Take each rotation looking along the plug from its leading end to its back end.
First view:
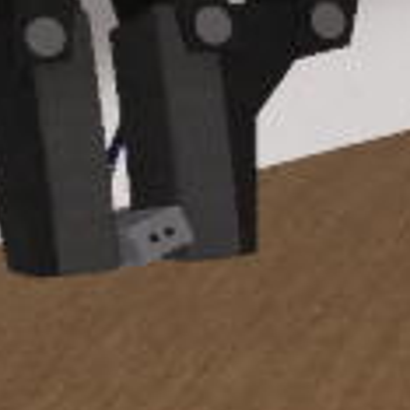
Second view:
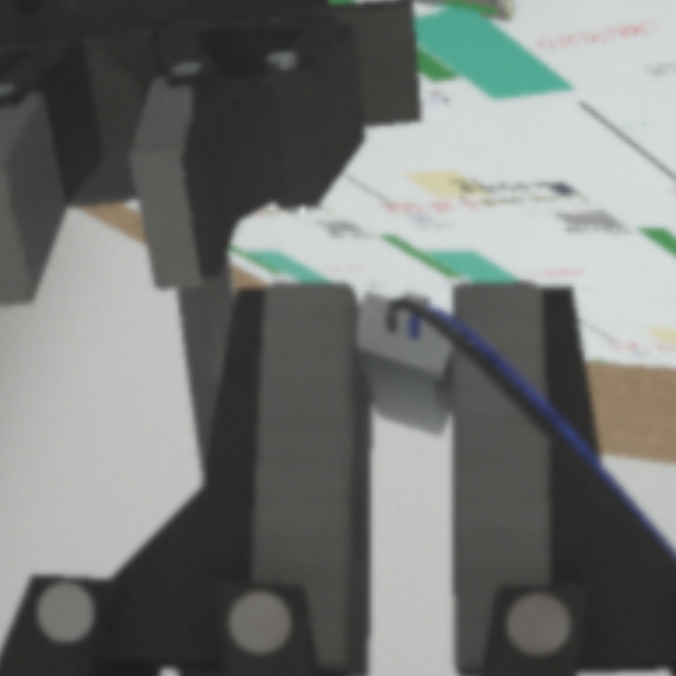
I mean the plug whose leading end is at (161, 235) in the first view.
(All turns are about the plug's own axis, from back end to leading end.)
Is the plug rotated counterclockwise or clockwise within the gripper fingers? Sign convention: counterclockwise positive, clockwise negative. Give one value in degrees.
18.6
